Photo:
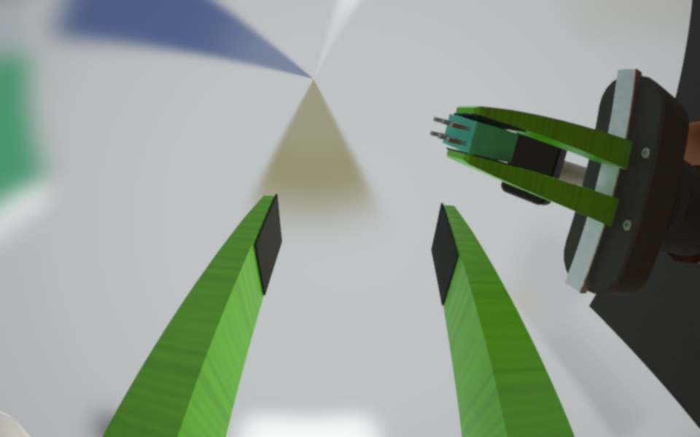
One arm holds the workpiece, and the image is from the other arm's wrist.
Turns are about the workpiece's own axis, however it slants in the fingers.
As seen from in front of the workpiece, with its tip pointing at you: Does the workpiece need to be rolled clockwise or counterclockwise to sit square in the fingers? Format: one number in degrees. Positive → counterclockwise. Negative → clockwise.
6
